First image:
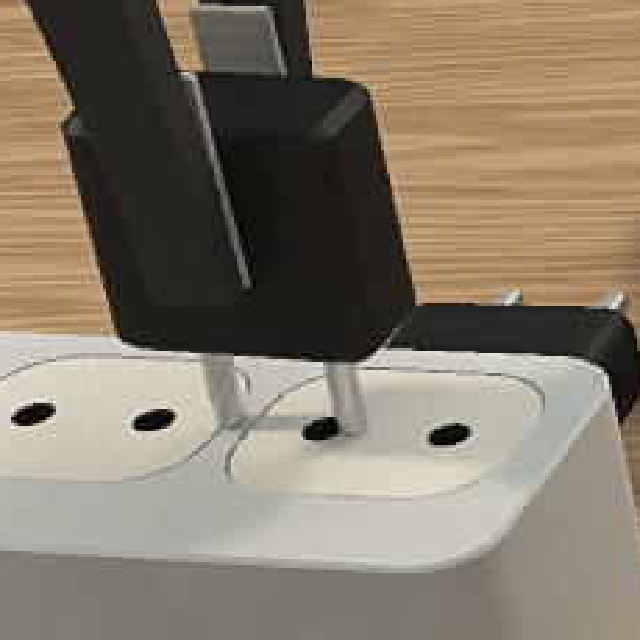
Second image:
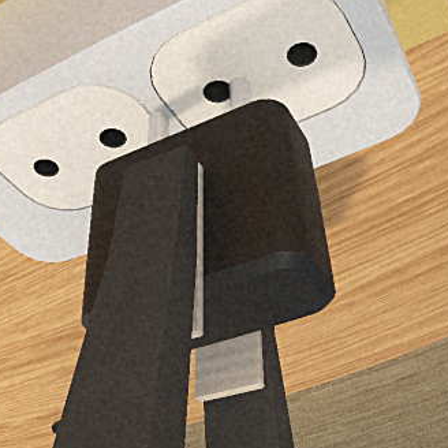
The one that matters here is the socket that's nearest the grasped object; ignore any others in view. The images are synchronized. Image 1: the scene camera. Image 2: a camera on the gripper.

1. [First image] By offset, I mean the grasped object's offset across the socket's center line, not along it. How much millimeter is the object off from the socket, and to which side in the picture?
11.9 mm to the left
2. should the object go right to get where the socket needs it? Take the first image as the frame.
yes
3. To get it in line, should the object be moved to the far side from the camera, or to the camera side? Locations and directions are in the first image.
To the camera side, 7.6 mm.
